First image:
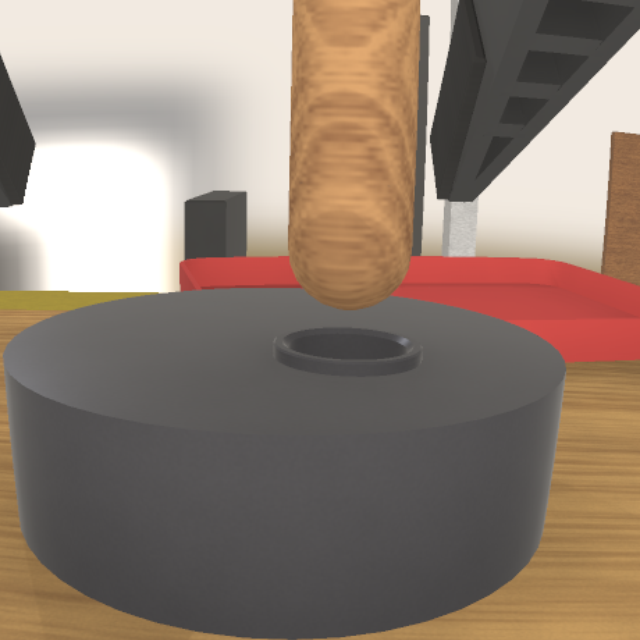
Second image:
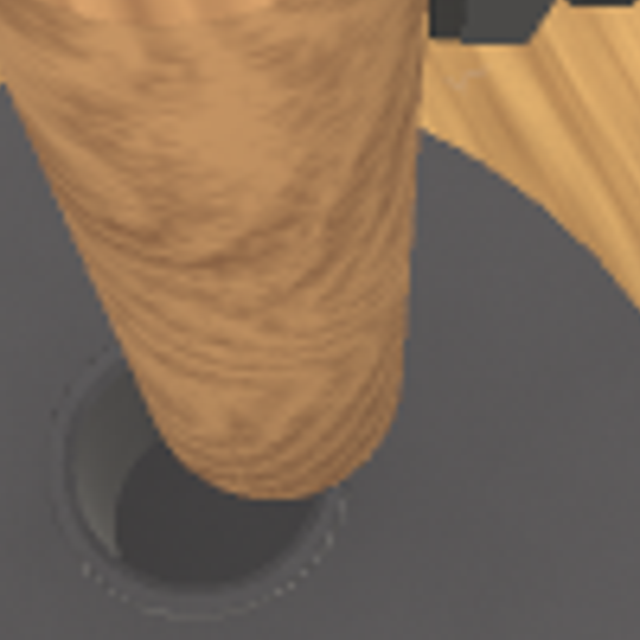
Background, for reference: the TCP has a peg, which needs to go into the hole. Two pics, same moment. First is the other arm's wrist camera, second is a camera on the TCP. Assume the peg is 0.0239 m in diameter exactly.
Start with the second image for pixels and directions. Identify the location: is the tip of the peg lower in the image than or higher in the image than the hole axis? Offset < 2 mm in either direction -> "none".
Higher
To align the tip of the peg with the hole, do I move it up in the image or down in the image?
Down
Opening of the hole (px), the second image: (196, 462)
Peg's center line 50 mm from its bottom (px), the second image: (250, 242)
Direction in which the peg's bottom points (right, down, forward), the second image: [0.01, 0.15, 0.99]
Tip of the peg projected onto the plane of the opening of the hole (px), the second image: (282, 423)
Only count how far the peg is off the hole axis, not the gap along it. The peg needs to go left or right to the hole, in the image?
Left
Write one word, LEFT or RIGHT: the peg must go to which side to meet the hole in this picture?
LEFT
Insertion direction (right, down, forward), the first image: [-0.02, 0.95, 0.31]
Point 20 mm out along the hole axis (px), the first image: (351, 248)
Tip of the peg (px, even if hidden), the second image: (278, 401)
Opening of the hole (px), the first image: (348, 342)
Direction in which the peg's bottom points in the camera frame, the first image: [-0.02, 0.95, 0.31]
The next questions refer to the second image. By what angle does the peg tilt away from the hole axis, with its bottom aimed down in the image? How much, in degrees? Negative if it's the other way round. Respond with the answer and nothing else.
0.0
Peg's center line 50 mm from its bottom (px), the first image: (355, 50)
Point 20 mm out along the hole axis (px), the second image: (179, 418)
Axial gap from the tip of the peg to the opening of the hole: 9.4 mm
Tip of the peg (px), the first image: (347, 307)
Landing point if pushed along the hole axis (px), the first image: (345, 354)
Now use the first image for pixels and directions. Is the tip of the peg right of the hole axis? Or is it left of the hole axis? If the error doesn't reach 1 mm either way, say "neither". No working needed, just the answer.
neither
